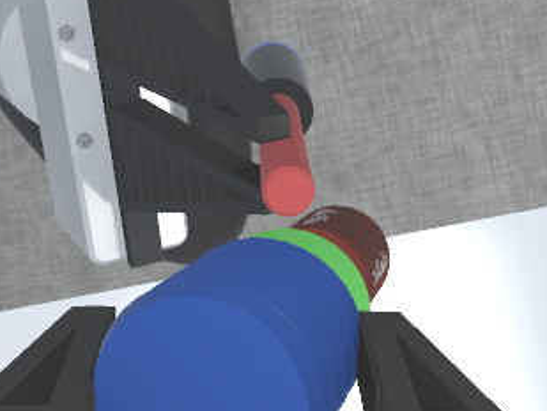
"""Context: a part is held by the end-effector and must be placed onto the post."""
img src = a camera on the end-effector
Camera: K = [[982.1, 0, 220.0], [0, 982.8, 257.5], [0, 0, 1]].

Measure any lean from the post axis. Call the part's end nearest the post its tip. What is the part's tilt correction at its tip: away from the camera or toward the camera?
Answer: The tip needs 12° toward the camera.
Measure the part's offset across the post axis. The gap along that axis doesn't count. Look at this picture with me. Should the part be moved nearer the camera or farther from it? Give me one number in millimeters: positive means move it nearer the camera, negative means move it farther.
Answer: +4 mm
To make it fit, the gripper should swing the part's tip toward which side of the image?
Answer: Left
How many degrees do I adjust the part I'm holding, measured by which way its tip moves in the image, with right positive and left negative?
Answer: -15°
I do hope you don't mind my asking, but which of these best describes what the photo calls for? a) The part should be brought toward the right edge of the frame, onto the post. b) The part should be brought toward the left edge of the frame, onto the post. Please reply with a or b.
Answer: b
